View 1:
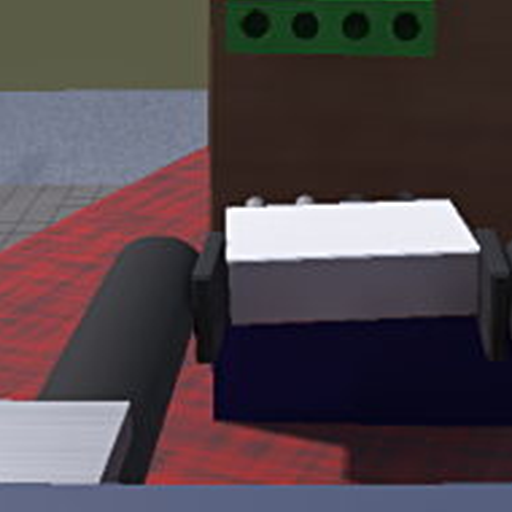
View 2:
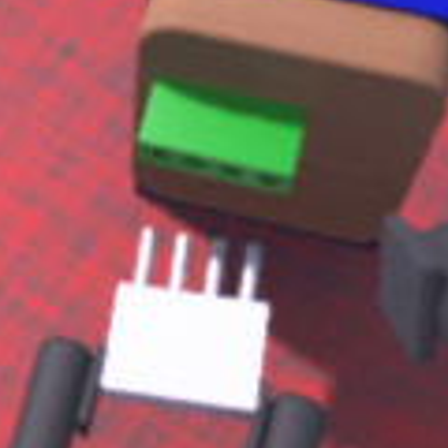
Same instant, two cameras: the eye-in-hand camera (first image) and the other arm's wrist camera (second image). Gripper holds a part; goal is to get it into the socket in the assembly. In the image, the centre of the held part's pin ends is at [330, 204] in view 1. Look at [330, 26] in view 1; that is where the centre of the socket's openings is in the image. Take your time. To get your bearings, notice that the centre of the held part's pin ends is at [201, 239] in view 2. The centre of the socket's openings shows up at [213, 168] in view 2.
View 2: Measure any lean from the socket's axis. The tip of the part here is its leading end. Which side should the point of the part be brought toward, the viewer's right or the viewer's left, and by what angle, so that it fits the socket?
The viewer's right, 6°

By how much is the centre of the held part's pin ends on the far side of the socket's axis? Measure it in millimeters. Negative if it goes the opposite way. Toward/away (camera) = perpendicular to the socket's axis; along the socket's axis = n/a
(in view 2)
28

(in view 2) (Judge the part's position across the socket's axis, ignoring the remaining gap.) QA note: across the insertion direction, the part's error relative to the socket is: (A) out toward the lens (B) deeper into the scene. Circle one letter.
B

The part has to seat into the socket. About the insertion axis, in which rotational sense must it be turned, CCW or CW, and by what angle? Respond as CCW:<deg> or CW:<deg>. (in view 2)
CW:2

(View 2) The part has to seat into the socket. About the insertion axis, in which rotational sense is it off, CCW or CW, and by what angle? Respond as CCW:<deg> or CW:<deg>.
CCW:2

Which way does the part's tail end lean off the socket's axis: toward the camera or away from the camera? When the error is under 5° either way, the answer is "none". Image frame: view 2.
none
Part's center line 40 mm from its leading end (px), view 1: [355, 287]
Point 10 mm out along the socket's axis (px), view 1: [329, 34]
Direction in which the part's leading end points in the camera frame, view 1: [-0.05, -0.32, 0.95]
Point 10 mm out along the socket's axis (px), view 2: [202, 209]
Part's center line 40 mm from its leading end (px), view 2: [177, 404]
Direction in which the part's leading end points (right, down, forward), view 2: [0.18, -0.90, 0.39]
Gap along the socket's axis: 4 mm
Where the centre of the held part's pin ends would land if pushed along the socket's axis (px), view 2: [205, 225]
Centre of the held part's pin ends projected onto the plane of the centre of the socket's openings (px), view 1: [330, 198]
